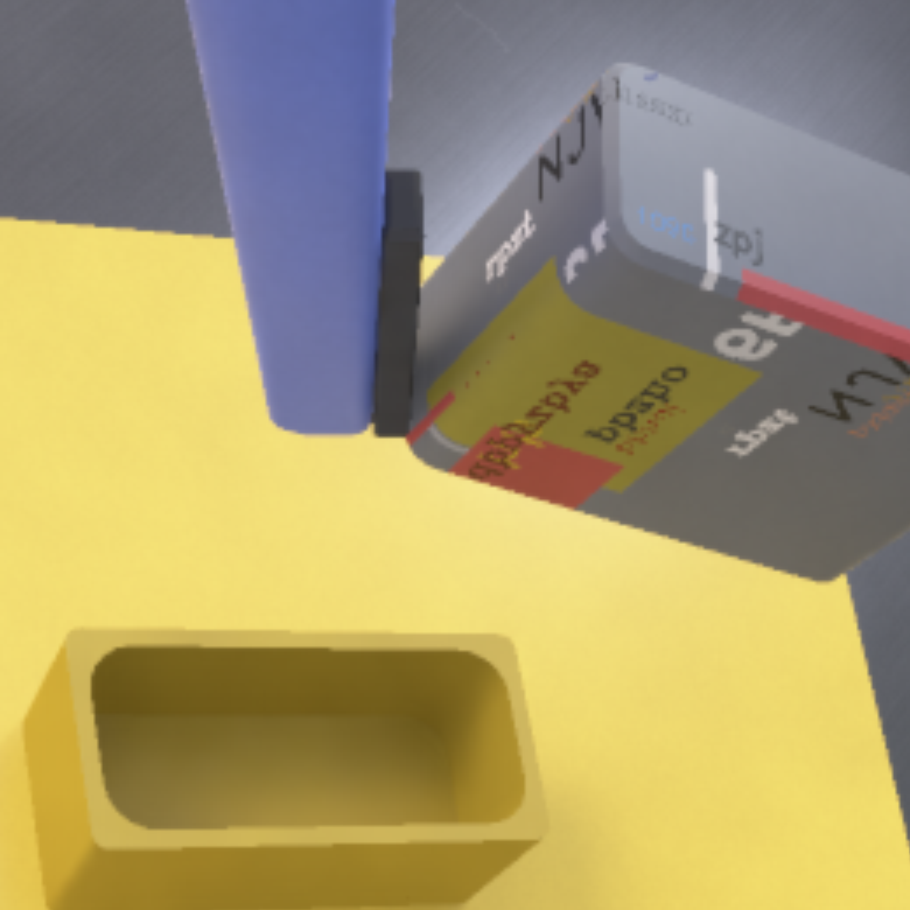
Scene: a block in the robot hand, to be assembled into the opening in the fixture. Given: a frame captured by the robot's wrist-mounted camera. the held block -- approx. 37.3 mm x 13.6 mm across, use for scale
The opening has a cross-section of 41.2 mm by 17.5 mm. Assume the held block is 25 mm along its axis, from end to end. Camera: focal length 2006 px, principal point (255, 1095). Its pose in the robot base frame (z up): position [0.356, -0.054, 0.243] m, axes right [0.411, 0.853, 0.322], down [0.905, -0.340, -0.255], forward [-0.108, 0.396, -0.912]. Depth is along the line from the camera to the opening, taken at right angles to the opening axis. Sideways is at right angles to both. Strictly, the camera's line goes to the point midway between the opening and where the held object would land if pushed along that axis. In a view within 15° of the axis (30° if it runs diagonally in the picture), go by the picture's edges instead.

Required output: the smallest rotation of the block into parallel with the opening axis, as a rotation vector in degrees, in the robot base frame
[5, -4, 0]

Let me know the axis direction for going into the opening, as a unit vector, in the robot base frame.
[0.00, 0.00, -1.00]

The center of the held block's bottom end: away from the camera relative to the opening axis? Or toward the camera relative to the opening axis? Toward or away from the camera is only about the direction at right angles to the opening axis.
away

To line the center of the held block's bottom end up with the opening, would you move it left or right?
left

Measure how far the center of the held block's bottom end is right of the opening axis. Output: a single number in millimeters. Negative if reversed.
3.8

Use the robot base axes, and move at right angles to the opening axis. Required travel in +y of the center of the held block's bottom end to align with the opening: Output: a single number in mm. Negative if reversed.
-7.3

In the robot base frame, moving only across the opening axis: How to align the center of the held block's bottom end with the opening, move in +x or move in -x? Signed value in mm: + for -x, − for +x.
0.5

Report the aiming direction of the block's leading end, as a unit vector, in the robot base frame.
[-0.07, -0.08, -0.99]

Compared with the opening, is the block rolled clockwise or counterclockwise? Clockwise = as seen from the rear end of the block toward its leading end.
clockwise

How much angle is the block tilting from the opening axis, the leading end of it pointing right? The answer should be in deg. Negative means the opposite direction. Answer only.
-6

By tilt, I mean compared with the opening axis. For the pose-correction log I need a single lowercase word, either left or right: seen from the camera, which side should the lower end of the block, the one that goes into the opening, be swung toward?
right

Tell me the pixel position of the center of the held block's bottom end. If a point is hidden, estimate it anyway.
(627, 447)

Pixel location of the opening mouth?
(315, 736)

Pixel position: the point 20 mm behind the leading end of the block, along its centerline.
(814, 287)

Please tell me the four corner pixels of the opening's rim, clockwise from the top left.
(83, 645), (500, 650), (533, 822), (110, 830)

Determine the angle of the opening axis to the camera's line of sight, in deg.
33°

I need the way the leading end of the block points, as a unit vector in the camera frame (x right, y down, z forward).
[-0.42, 0.22, 0.88]

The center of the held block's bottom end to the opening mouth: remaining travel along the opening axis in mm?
45.8 mm

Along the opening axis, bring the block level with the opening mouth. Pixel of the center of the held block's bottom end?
(383, 720)

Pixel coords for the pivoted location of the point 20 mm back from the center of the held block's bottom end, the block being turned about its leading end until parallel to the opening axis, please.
(785, 271)
